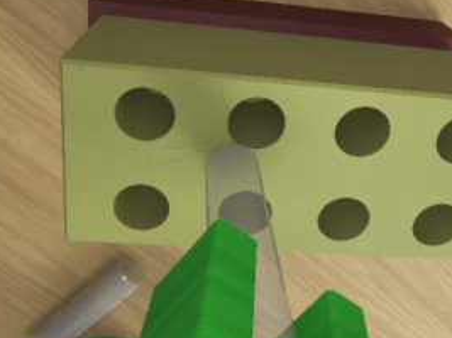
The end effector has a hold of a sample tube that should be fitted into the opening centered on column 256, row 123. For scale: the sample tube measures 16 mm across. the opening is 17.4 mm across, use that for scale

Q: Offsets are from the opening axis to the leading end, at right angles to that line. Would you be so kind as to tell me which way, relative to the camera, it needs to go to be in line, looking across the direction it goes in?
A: Toward the camera
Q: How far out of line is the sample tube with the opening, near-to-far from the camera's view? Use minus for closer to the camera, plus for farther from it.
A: +11.5 mm
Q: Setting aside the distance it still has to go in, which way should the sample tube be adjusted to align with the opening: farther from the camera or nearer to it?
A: Nearer
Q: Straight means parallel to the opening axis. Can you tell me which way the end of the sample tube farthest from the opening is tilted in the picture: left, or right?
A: Right
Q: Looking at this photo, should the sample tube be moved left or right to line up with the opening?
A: It should be moved right.
